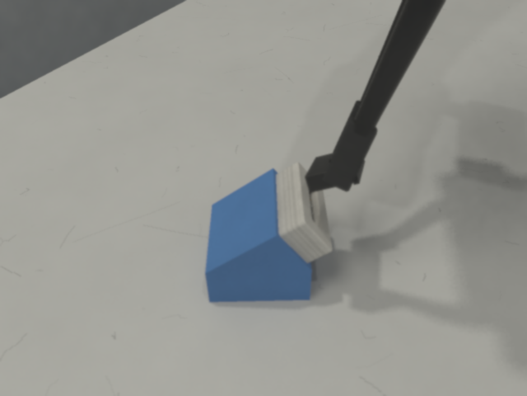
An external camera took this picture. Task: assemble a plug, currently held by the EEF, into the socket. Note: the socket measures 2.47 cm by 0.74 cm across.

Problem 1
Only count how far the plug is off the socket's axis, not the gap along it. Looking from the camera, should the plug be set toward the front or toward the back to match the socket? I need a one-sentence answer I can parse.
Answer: It should be set toward the back.

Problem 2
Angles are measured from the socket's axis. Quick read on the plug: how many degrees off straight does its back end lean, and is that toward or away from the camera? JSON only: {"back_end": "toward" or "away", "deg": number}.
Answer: {"back_end": "away", "deg": 2}

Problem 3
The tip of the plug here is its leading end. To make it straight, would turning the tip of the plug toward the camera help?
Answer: No

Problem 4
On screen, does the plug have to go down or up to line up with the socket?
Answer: Down

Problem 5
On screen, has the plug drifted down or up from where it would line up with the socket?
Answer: Up

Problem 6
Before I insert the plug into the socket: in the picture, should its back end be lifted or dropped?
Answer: Lifted
